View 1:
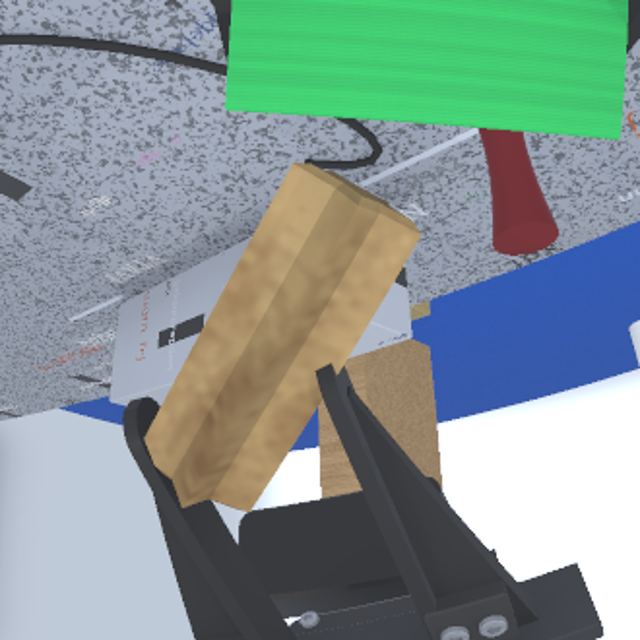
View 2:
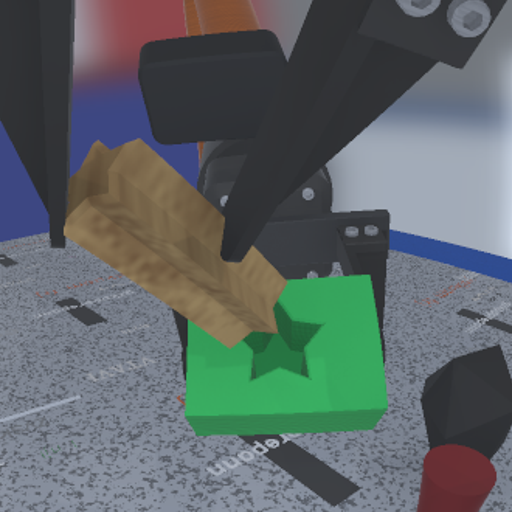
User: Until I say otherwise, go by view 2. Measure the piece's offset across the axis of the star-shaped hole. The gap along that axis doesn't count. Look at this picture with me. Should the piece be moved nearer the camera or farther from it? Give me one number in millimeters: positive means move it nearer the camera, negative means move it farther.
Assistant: +4 mm
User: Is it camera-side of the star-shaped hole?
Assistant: No.
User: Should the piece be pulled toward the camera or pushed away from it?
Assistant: pulled
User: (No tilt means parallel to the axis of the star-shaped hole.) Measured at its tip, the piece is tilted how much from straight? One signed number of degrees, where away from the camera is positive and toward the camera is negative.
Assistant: -2°
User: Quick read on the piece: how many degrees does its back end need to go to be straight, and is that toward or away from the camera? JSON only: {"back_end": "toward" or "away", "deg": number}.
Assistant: {"back_end": "toward", "deg": 2}
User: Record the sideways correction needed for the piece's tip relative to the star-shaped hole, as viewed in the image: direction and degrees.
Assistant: Left, 25°
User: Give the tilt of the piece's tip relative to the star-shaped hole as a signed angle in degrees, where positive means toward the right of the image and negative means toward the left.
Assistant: +25°
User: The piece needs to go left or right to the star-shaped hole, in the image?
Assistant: Right
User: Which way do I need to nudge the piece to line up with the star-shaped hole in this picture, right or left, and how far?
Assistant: Right, 6 mm
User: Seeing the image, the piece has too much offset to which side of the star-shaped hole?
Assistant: The left
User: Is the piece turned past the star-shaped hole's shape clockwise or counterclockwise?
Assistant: counterclockwise
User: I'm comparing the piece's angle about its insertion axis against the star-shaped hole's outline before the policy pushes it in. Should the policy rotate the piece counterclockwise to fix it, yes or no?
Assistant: No.
